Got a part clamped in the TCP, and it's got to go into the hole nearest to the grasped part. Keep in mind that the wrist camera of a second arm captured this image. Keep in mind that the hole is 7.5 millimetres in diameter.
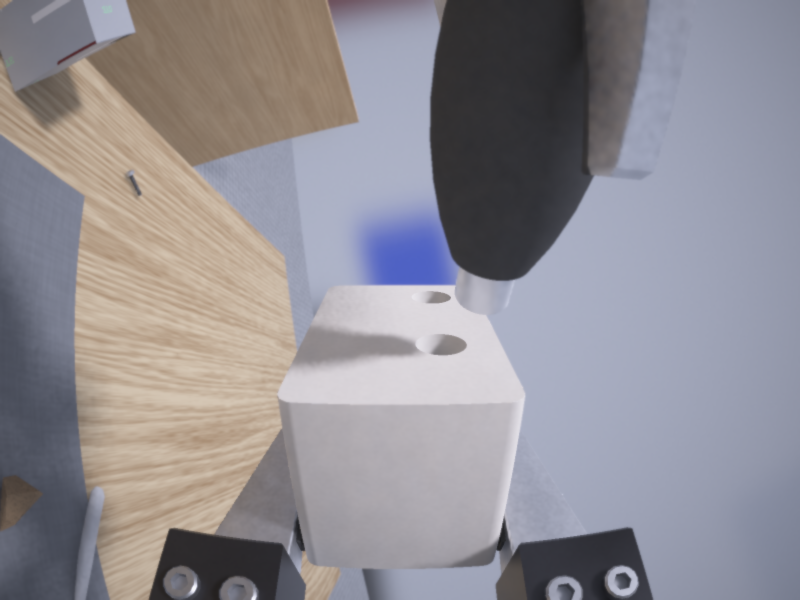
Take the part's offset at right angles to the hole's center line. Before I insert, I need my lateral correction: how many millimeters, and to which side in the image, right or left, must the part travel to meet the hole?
5.2 mm, left

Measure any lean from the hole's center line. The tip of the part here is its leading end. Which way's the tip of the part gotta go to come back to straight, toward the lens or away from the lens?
Toward

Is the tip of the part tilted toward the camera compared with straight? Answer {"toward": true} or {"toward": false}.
{"toward": false}

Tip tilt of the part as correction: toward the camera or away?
As correction, the tip should be tilted 19° toward the camera.

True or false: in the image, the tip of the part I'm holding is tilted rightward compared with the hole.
False

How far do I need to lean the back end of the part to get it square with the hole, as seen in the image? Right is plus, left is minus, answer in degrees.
-7°

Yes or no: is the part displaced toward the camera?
Yes
